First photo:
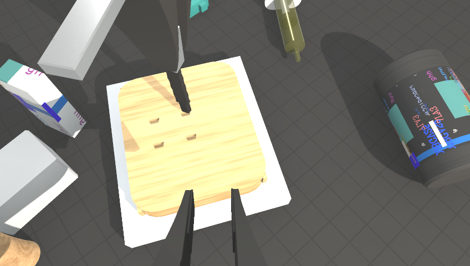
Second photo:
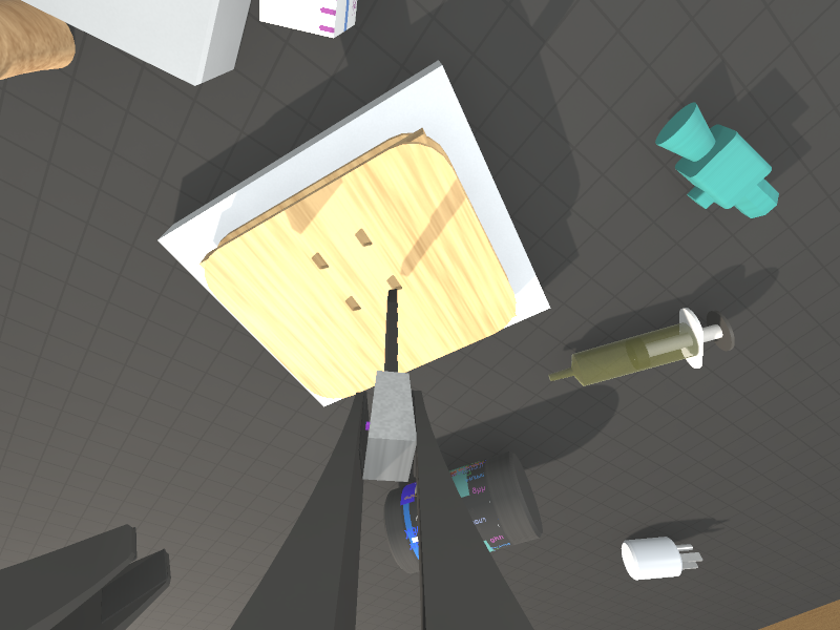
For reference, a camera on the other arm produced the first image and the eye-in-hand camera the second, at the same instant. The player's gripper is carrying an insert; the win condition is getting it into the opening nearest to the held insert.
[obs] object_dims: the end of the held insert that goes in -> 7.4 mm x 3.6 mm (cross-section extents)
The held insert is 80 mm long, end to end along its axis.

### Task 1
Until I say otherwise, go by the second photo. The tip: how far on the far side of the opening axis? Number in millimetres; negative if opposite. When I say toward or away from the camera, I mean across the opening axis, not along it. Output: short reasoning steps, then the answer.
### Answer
The second photo: tip at [392, 295], opening at [394, 283]
The first photo: tip at [186, 110], opening at [185, 113]
Let g be the gap along the axis, d the offset away from the second photo's camera, and s the offset to the right in the second photo
s ≈ -0.8 mm
In the second photo it looks 4.9 mm out along the axis: 0.52 g + 0.85 d = 4.9
In the first photo it looks 1.9 mm out along the axis: 0.52 g - 0.46 d + 0.72 s = 1.9
Solving: g = 6.4 mm, d = 1.9 mm
Answer: 1.9

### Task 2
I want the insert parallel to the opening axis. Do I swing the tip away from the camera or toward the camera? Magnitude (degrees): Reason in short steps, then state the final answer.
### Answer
Tip at [392, 295]
50 mm back along its center line: [390, 379]
If it were straight, that would be at [391, 382]
The difference has a component of 2.9 px toward the camera
At about 2.31 px/mm, that's 2.9 / 2.31 = 1.3 mm
Its tail end leans asin(1.3 / 50) = 1° that way, so its tip points away from the camera
Answer: toward, 1°

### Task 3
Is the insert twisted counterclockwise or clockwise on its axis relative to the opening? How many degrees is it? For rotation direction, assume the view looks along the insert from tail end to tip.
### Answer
clockwise, 37°
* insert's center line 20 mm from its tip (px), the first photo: [181, 95]
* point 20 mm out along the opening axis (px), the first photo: [181, 99]
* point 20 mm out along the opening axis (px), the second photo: [394, 311]
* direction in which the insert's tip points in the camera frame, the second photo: [-0.04, -0.56, 0.83]
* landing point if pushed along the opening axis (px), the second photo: [392, 287]
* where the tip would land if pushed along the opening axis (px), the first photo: [187, 114]

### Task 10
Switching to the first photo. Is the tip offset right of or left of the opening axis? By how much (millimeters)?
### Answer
right, 1.1 mm
